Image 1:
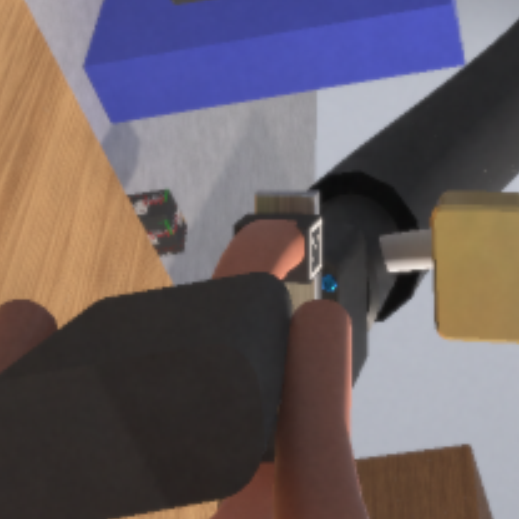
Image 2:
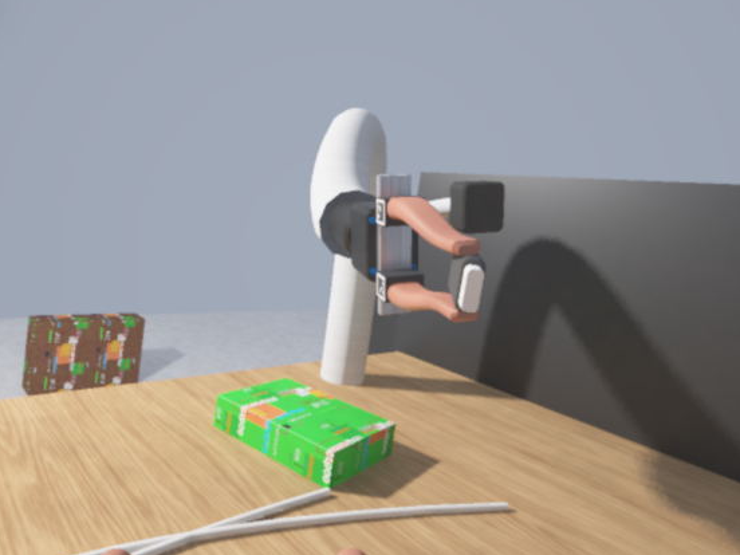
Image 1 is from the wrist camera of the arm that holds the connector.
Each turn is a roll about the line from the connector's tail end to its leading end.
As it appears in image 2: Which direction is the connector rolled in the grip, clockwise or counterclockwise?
Clockwise
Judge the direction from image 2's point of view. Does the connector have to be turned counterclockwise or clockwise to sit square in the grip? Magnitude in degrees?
Counterclockwise, 9°
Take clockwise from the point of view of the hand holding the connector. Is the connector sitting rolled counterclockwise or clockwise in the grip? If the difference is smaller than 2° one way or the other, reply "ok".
Counterclockwise
